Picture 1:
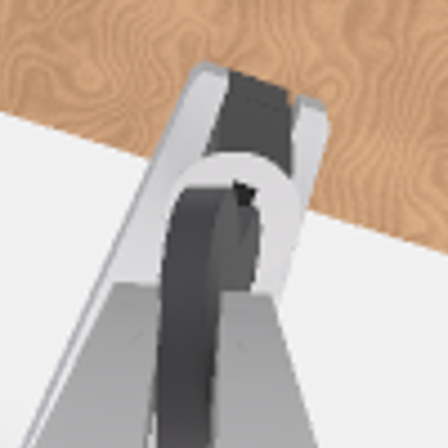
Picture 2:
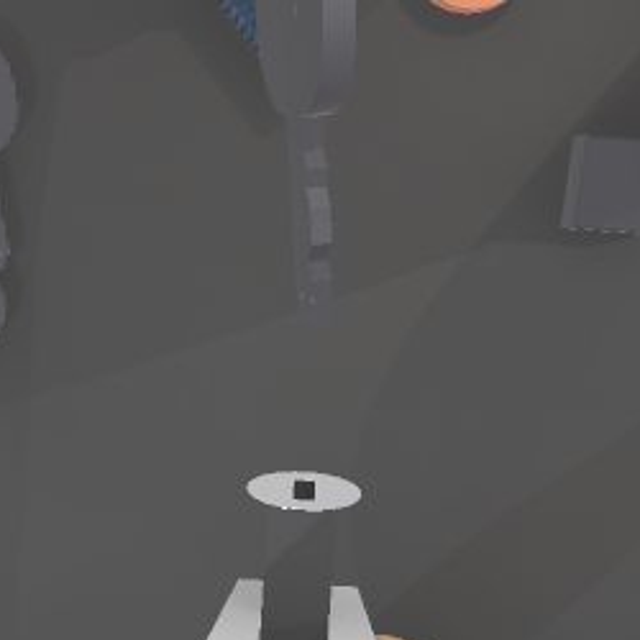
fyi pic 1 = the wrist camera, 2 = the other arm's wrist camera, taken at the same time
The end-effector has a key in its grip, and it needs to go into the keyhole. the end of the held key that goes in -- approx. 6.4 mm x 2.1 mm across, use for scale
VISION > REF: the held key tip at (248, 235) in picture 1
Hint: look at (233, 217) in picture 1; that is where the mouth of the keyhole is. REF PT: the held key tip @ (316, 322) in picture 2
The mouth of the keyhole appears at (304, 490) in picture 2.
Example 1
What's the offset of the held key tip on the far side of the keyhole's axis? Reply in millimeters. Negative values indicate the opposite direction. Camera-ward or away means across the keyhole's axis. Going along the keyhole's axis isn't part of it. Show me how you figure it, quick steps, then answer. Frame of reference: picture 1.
Picture 1: tip at (248, 235), keyhole at (233, 217)
Picture 2: tip at (316, 322), keyhole at (304, 490)
Let g be the gap along the axis, d the offset away from picture 1's camera, and s the offset to the right in picture 1
s ≈ 1.3 mm
In picture 1 it looks 1.5 mm out along the axis: 0.29 g + 0.96 d - 0.01 s = 1.5
In picture 2 it looks 17.5 mm out along the axis: 0.95 g - 0.31 d + 0.11 s = 17.5
Solving: g = 17.1 mm, d = -3.6 mm
Answer: -3.6
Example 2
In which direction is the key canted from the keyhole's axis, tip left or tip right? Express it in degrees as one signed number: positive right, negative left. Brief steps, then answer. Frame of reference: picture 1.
Tip at (248, 235)
30 mm back along its center line: (201, 340)
If it were straight, that would be at (247, 359)
The difference has a component of 46.0 px left
At about 14.21 px/mm, that's 46.0 / 14.21 = 3.2 mm
Its back end leans asin(3.2 / 30) = 6° that way, so its tip points right
Answer: 6
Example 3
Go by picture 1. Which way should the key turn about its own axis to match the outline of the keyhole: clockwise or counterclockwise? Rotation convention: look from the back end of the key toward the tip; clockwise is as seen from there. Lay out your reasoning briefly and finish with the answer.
Across its tip, its midline runs from (235, 234) to (260, 235)
Matched to the keyhole, that would run from (236, 230) to (260, 239)
So it's rolled about 19° counterclockwise
Answer: Clockwise
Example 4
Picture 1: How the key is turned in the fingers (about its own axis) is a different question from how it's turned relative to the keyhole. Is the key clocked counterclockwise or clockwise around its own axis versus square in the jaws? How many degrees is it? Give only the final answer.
Counterclockwise, 4°
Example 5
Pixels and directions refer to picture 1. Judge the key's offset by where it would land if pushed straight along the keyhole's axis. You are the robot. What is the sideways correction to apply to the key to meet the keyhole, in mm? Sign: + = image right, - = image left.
-1.3 mm
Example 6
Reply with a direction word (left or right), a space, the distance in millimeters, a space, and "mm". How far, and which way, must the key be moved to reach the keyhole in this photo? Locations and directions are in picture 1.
left 1.3 mm
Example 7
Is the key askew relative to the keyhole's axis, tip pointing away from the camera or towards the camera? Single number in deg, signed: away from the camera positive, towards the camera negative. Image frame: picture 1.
3
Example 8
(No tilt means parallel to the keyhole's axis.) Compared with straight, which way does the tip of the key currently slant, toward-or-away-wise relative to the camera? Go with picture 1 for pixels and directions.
Away from the camera
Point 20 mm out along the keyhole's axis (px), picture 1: (231, 286)
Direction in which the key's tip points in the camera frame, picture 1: [0.20, -0.28, 0.94]
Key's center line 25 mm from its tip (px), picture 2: (304, 65)
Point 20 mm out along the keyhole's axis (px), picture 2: (317, 303)
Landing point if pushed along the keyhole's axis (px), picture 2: (305, 479)
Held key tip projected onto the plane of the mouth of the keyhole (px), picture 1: (248, 179)
